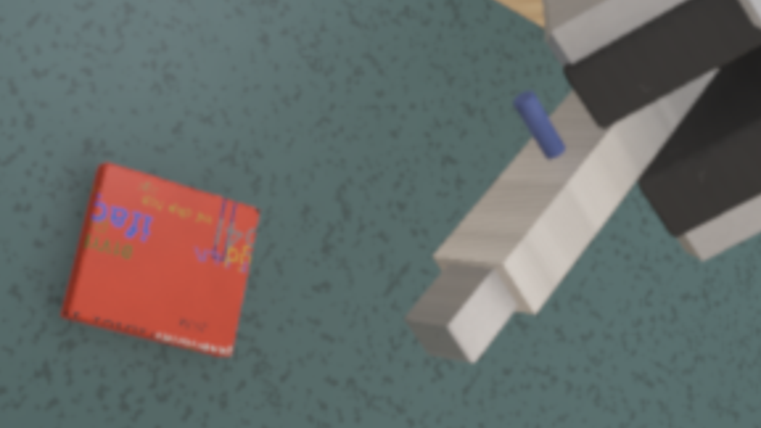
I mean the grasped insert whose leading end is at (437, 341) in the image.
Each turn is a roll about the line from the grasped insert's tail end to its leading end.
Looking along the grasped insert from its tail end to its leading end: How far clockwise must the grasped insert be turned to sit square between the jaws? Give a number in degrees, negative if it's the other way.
5
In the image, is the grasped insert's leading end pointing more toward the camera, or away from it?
toward
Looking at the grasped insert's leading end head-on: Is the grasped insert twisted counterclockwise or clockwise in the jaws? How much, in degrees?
clockwise, 5°
